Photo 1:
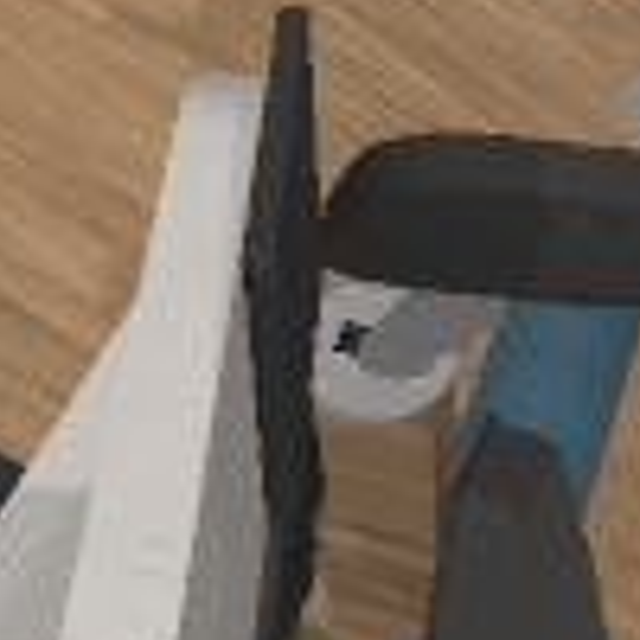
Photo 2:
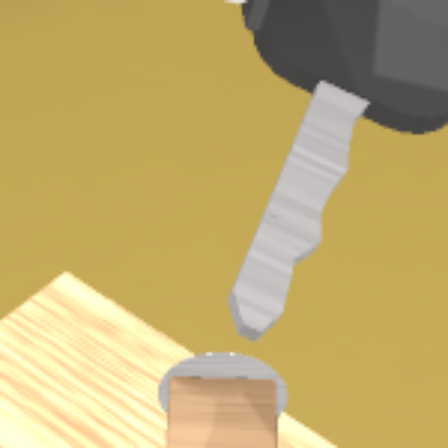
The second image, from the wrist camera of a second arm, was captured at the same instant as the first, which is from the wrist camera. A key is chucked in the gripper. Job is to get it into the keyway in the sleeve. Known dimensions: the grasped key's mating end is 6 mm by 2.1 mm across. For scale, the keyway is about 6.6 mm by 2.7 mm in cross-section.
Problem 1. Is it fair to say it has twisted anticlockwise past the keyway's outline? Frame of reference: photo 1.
Yes

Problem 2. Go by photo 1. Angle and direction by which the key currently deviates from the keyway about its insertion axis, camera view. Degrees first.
17° counterclockwise

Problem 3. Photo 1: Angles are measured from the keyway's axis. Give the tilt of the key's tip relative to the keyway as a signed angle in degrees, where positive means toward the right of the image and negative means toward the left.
-12°

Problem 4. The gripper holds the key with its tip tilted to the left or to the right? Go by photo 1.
The tip is tilted to the left.

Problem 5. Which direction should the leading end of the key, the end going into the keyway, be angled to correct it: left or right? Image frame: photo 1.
right

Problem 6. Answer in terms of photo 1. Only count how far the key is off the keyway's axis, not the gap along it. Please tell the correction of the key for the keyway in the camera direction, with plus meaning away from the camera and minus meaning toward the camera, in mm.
+3.9 mm

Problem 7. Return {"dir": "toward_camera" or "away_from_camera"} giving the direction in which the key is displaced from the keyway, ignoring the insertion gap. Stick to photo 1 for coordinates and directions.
{"dir": "toward_camera"}

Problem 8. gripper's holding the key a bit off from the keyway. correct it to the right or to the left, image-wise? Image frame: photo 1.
to the left

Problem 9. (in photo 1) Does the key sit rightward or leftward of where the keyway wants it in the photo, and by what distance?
Rightward, 0.8 mm

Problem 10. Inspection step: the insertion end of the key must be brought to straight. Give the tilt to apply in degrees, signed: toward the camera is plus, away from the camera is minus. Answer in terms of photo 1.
16°

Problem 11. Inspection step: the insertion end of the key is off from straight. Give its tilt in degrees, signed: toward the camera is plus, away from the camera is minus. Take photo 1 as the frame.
-16°

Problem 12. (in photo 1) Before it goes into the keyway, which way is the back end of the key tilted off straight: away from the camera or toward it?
The back end is tilted 16° toward the camera.
